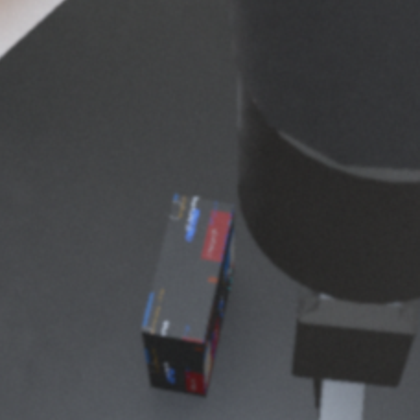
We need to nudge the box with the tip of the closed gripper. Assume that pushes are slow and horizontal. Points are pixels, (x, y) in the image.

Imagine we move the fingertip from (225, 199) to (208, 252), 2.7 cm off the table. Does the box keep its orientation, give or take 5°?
Yes.
